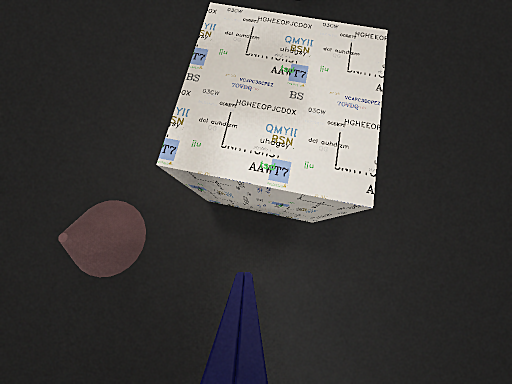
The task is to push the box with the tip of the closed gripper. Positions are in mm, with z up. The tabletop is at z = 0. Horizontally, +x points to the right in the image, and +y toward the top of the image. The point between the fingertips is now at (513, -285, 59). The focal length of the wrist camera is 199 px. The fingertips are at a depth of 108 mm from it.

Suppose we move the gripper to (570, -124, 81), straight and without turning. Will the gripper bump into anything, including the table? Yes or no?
Yes

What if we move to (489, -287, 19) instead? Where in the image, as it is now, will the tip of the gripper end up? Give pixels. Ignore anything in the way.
(215, 268)

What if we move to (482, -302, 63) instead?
(182, 311)

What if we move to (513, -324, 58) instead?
(243, 355)

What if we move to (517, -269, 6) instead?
(253, 241)

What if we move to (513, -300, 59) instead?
(244, 304)

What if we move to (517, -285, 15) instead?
(254, 264)

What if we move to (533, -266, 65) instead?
(282, 239)
